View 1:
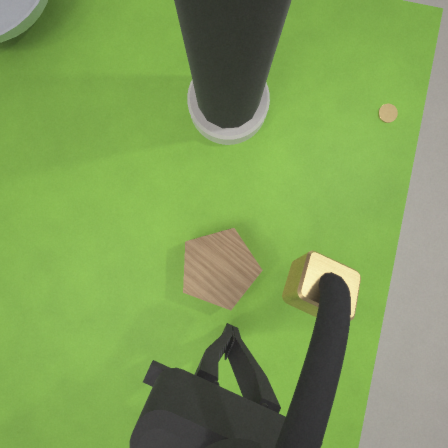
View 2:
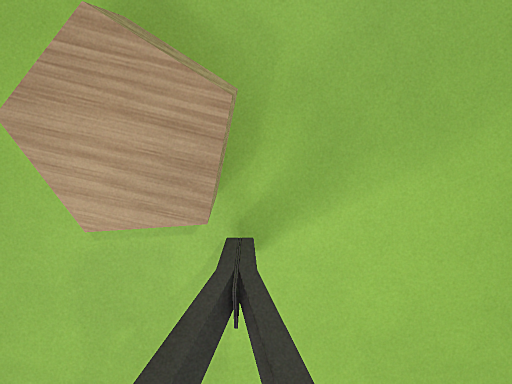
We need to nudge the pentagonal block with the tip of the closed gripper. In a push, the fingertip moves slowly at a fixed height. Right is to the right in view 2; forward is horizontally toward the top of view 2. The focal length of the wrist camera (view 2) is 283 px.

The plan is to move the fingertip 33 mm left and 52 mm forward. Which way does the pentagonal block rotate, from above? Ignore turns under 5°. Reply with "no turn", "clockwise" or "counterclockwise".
no turn

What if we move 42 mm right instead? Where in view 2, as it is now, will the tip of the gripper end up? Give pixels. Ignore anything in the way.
(321, 254)

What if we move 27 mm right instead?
(291, 254)
